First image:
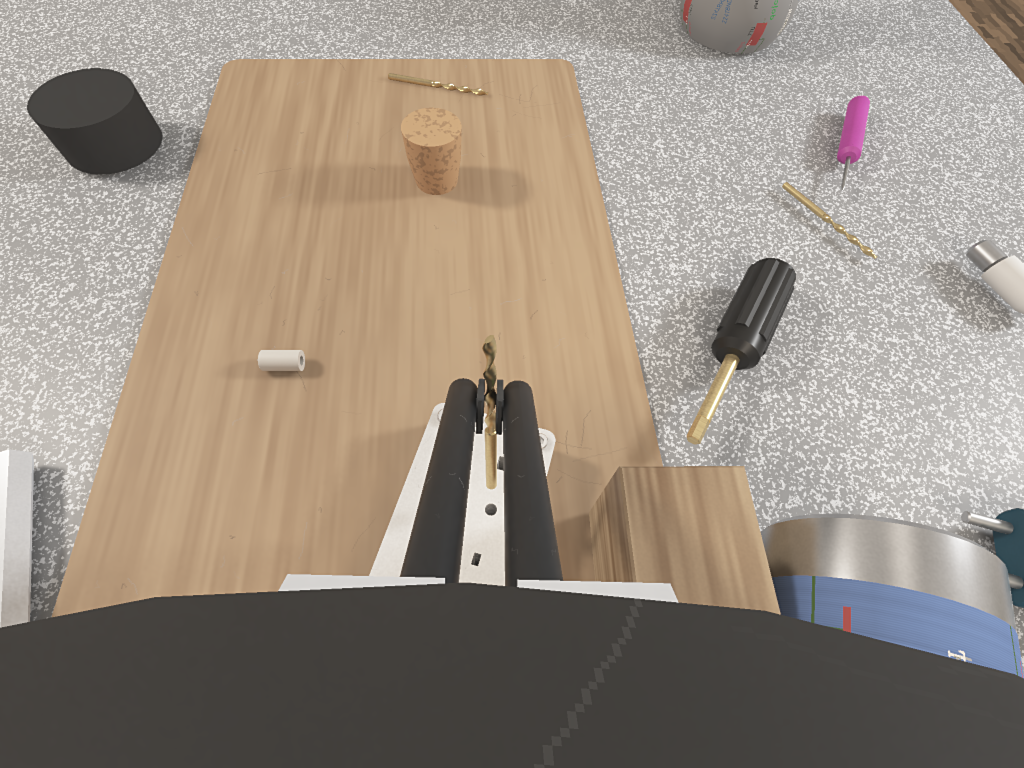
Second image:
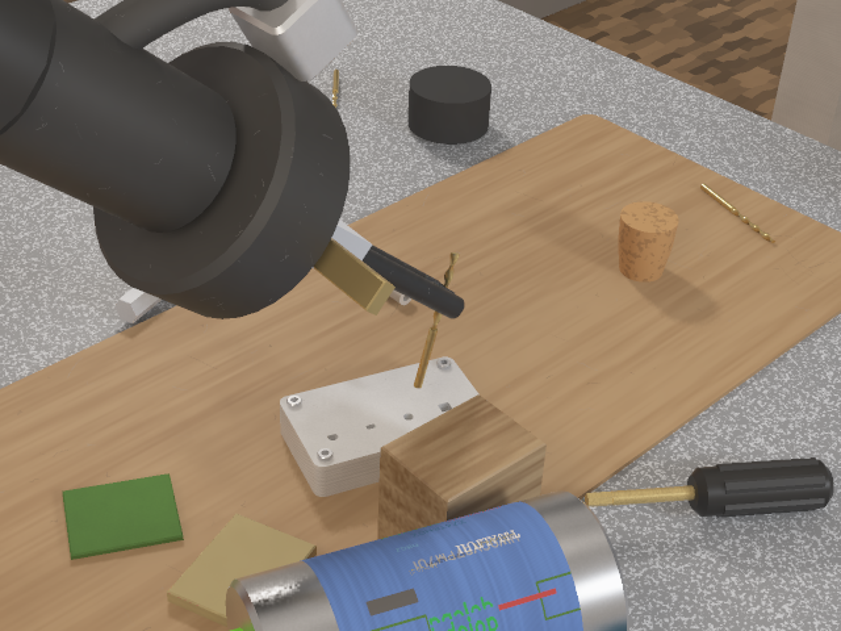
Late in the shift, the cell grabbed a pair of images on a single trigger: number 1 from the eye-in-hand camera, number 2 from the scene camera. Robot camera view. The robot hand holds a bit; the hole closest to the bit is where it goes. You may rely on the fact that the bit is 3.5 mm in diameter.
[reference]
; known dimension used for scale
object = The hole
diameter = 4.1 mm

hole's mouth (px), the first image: (490, 509)
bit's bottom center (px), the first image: (491, 485)
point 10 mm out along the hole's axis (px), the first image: (491, 501)
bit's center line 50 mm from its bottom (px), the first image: (489, 369)
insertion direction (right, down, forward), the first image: [-0.04, 0.48, 0.88]
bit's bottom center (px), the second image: (417, 387)
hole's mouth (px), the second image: (408, 416)
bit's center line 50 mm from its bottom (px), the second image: (448, 275)
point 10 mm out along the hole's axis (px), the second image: (409, 397)
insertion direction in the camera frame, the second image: [-0.04, 0.80, 0.59]
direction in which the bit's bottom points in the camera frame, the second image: [-0.24, 0.88, 0.40]
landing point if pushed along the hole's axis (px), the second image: (416, 412)
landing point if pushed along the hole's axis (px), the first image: (491, 497)

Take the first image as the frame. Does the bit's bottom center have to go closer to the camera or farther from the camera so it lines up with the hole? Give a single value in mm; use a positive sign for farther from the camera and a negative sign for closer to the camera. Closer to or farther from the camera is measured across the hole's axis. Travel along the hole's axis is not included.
-4

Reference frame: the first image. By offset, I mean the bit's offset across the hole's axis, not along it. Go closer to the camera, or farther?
Closer.

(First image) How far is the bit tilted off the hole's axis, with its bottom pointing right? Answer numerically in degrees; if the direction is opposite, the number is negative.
1

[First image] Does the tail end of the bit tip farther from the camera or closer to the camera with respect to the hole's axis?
farther

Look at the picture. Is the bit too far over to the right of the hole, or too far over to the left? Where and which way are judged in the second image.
right

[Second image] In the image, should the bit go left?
Yes

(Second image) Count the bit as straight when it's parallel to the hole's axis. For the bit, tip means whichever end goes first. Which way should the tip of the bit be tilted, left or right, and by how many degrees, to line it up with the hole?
Right, 11 degrees

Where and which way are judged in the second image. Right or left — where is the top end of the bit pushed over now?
It is pushed over to the right.
